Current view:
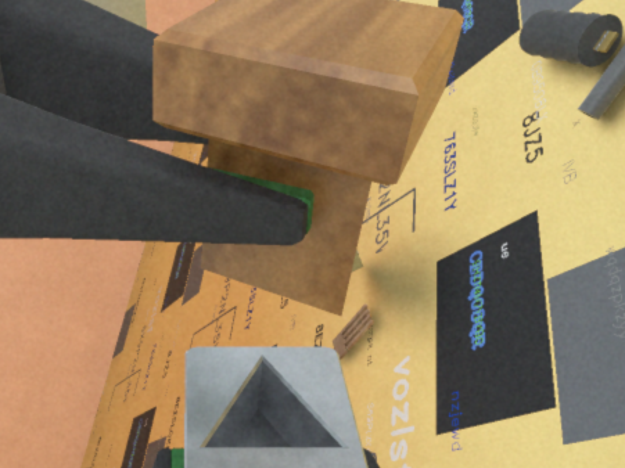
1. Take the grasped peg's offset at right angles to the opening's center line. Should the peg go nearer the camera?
Yes
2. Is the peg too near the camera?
No
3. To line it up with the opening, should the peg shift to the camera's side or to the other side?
the camera's side
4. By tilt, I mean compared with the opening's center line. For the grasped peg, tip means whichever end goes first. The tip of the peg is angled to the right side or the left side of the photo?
It is angled to the left side.
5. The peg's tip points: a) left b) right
a
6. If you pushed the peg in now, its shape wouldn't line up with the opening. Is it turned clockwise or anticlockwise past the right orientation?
It's turned clockwise past it.
